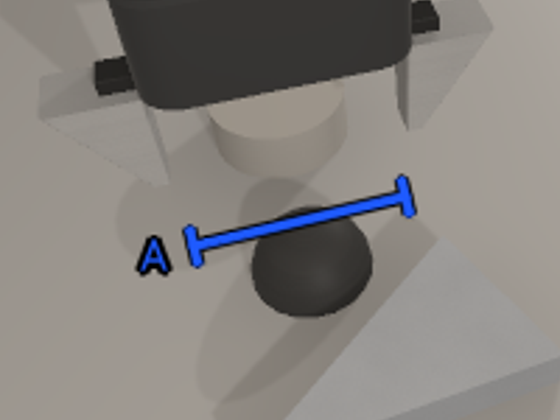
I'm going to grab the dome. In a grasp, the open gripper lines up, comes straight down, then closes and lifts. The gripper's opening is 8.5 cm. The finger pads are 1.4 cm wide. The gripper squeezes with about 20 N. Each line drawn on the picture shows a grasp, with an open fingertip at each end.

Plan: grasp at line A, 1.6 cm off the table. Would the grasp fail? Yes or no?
Yes
